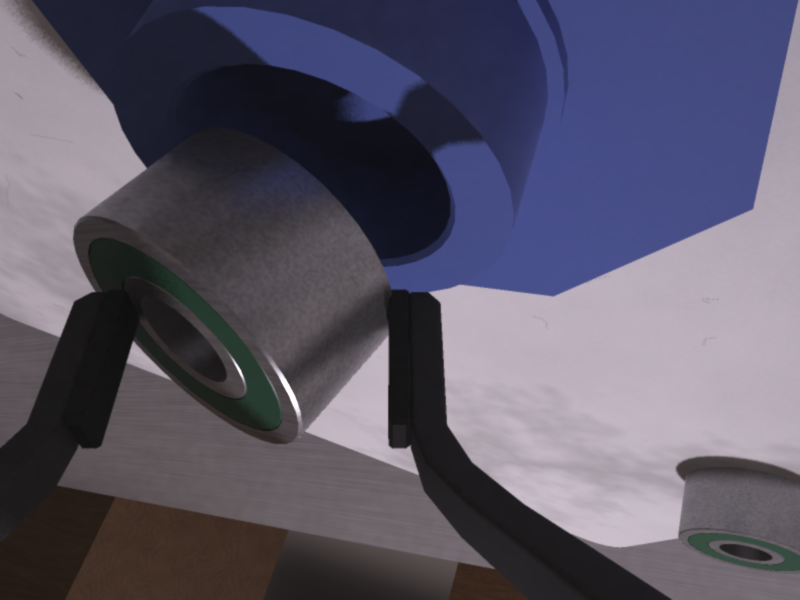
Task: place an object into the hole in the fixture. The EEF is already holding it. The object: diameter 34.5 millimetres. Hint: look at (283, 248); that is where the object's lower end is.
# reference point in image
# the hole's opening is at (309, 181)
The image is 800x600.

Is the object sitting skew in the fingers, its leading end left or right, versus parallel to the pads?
Right
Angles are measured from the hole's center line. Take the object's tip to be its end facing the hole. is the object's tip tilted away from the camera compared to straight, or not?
yes
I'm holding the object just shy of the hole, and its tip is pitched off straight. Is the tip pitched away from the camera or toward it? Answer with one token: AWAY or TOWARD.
AWAY
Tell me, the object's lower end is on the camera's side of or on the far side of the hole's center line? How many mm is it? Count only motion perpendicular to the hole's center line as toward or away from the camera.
7.3 mm to the far side
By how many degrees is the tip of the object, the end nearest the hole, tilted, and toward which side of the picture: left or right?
20° to the right
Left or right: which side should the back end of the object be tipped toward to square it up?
Right
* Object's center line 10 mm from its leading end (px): (227, 299)
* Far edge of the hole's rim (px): (282, 241)
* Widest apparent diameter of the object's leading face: 279 px
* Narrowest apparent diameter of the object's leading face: 126 px
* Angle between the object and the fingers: 36°
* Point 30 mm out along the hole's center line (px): (205, 408)
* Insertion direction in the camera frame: [0.30, -0.84, 0.45]
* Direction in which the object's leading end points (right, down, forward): [0.58, -0.64, 0.50]
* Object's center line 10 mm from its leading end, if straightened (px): (252, 316)
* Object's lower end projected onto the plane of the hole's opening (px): (300, 210)
